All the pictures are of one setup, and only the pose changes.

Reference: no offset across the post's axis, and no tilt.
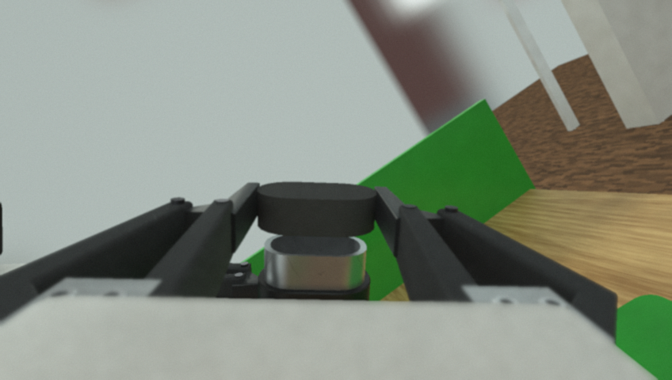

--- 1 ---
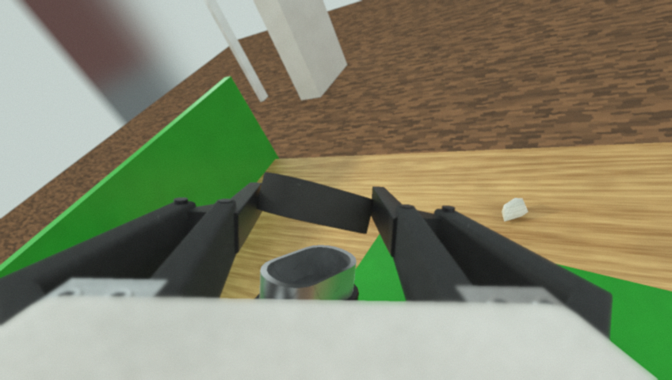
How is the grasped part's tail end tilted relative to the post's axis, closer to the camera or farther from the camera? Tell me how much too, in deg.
Farther, 18°
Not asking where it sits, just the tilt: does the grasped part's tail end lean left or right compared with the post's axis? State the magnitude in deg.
Right, 10°
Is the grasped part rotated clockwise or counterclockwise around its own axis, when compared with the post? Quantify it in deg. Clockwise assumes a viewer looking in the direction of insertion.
Clockwise, 16°
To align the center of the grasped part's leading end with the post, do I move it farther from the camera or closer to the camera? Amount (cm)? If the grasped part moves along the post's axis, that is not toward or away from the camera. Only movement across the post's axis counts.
Closer, 0.58 cm
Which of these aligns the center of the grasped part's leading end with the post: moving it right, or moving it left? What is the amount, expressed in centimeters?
Right, 0.04 cm
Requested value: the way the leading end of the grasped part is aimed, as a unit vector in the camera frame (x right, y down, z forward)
[-0.23, 0.97, -0.06]

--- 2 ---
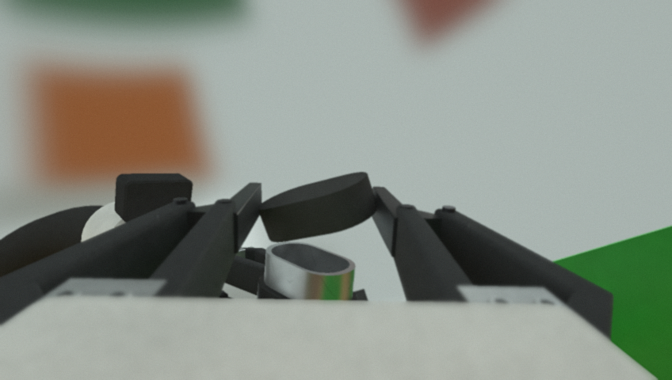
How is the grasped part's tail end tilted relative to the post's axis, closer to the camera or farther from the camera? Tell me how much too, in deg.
Closer, 2°
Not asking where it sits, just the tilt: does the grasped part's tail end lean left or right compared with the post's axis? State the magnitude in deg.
Left, 24°
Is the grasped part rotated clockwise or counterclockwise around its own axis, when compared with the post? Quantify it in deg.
Counterclockwise, 18°
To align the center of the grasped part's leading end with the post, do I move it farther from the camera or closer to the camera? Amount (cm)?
Farther, 0.50 cm
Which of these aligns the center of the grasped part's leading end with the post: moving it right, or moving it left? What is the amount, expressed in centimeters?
Left, 0.48 cm
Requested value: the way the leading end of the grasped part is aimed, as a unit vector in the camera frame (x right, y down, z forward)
[0.31, 0.93, 0.19]

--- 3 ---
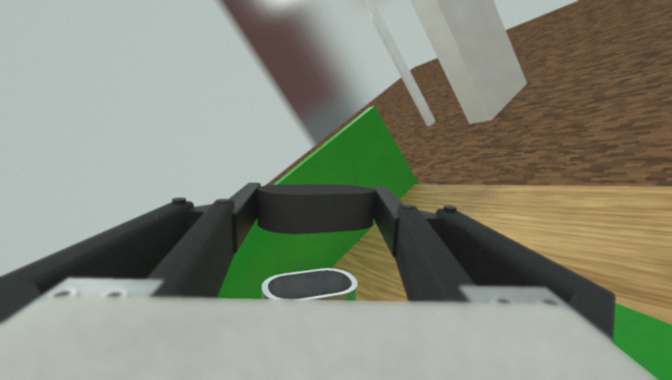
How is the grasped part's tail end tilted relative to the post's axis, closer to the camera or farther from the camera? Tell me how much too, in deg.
Farther, 5°
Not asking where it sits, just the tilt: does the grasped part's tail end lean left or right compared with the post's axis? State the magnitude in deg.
0°
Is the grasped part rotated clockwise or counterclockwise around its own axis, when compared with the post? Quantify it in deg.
Counterclockwise, 2°
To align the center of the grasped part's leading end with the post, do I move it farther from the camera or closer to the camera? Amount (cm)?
Farther, 0.60 cm
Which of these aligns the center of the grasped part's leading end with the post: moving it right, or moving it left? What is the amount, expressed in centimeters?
Left, 0.19 cm
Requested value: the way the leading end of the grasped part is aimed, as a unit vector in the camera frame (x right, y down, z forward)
[-0.04, 0.99, 0.13]

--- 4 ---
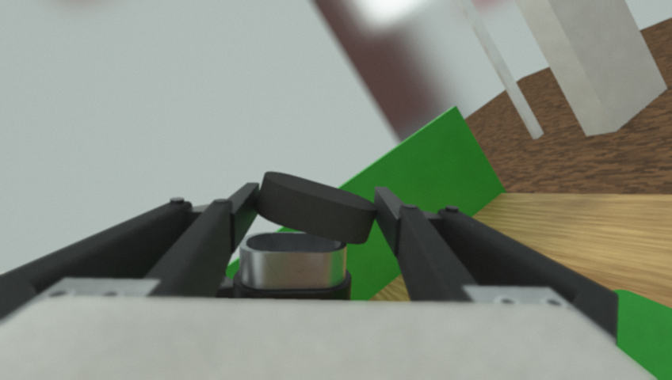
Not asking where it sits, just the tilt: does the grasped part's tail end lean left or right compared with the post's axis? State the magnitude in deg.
Right, 16°
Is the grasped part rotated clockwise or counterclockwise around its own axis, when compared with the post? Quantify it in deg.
Counterclockwise, 1°
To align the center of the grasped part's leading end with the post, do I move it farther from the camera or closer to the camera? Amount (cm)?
Closer, 0.56 cm
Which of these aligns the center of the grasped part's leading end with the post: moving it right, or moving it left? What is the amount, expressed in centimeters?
Left, 0.81 cm
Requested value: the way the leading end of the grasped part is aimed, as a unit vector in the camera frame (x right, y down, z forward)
[-0.30, 0.94, 0.17]

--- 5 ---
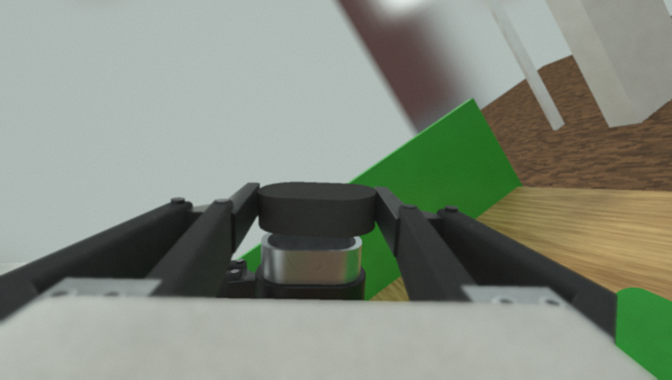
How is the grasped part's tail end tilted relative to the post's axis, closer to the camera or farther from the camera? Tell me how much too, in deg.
0°
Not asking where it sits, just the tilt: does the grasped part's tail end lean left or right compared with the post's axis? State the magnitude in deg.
Left, 2°
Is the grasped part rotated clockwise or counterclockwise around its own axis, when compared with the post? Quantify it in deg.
Clockwise, 12°
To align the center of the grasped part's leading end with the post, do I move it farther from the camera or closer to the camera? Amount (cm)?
Farther, 0.32 cm
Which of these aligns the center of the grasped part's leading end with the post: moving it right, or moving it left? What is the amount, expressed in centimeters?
Left, 0.22 cm
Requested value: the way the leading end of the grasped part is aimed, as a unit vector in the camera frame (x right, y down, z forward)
[0.00, 0.98, 0.22]

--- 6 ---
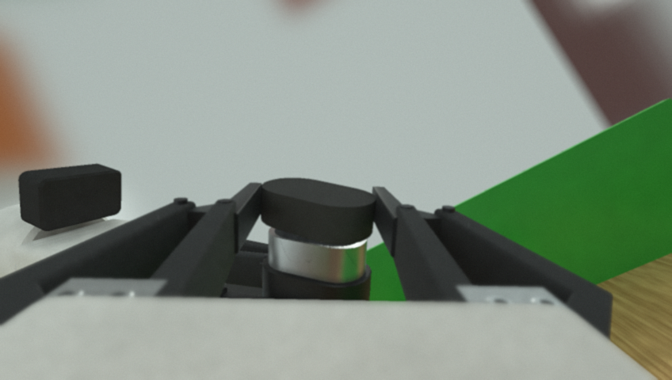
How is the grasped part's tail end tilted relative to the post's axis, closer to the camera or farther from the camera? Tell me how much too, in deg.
Closer, 2°
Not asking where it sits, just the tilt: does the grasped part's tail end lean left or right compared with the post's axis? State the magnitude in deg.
Right, 2°
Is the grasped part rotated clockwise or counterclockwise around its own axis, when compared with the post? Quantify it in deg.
Clockwise, 7°
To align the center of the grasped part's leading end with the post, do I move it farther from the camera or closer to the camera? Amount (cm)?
Farther, 0.24 cm
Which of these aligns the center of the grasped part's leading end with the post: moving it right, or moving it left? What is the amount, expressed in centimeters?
Right, 0.10 cm
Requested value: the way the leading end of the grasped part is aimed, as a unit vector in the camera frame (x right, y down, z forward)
[-0.08, 0.96, 0.25]

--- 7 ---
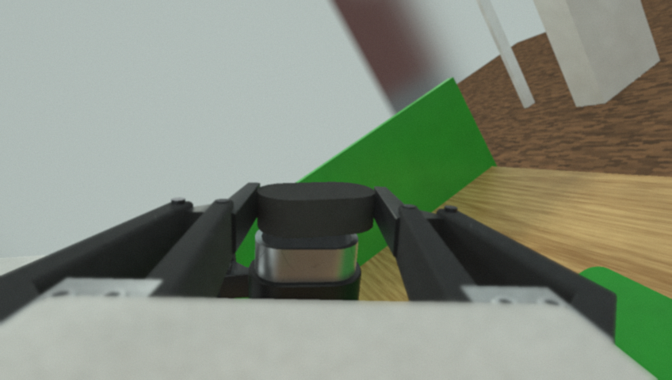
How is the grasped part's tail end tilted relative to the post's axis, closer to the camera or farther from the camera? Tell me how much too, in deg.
Farther, 4°
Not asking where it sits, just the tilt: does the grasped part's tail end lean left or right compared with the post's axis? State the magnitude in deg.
Left, 1°
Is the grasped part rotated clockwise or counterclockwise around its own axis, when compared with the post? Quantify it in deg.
Counterclockwise, 10°
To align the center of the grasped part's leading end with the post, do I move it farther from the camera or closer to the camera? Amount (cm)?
Closer, 0.04 cm
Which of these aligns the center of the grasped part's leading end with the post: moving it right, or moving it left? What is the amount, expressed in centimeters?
Left, 0.39 cm
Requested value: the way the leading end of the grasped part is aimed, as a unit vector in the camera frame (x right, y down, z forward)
[-0.04, 0.98, 0.22]
